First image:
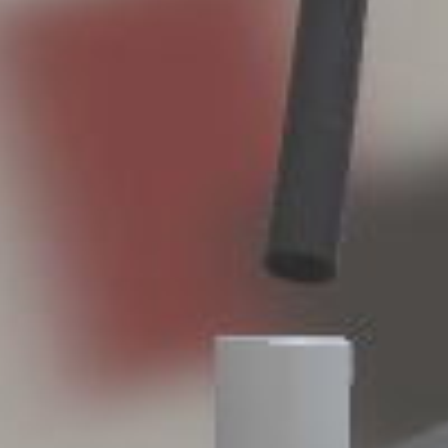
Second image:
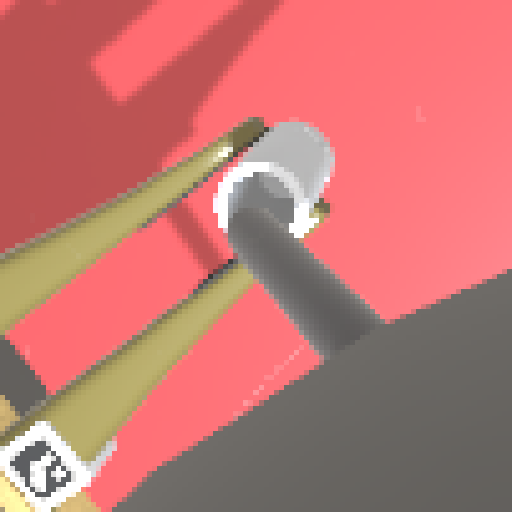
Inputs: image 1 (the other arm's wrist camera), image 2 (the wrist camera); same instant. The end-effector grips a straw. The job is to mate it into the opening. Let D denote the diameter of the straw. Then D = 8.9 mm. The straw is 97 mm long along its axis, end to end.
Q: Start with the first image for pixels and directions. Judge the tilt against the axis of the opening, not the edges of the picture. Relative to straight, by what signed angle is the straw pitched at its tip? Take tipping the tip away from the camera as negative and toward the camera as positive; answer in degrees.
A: +21.0°

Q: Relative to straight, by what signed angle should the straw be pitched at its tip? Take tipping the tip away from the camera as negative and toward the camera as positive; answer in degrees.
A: -21.0°

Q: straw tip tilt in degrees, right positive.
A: -7.4

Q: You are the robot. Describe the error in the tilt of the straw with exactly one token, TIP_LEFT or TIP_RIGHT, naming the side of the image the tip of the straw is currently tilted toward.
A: TIP_LEFT

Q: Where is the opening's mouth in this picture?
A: (283, 338)

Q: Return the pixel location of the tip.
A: (299, 267)

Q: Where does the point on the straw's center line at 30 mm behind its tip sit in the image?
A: (326, 59)

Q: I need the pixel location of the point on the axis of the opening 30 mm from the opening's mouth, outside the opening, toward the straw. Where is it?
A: (281, 87)

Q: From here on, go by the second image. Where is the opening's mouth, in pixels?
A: (260, 207)

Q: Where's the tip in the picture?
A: (252, 232)

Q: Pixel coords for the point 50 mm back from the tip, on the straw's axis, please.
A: (328, 313)

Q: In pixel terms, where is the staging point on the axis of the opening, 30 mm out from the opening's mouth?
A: (225, 258)

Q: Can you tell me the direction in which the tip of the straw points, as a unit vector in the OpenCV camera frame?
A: [-0.17, -0.25, 0.95]

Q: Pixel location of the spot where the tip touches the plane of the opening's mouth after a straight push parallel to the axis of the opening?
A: (261, 219)

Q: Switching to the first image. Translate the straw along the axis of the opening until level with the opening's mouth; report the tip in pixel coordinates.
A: (299, 338)

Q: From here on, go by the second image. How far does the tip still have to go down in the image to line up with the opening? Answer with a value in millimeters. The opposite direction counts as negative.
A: -2.1

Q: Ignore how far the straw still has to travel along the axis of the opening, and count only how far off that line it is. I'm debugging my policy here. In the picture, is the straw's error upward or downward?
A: Downward

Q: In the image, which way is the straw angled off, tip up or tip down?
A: Tip down
